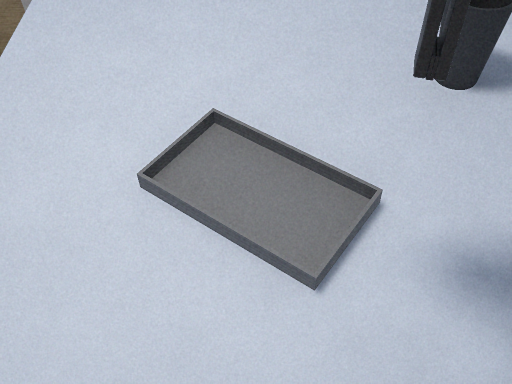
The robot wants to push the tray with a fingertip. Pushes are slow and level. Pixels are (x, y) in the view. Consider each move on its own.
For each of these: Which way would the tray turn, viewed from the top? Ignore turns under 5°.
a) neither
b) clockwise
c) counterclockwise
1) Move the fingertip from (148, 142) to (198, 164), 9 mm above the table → a
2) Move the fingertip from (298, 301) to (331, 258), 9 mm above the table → c
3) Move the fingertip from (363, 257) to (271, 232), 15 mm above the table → b
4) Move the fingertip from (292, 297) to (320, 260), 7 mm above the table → c
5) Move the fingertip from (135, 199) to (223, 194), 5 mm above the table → b
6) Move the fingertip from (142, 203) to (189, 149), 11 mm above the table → b
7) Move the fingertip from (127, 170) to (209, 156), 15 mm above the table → b
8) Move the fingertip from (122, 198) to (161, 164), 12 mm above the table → b
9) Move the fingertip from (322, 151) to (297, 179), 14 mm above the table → b
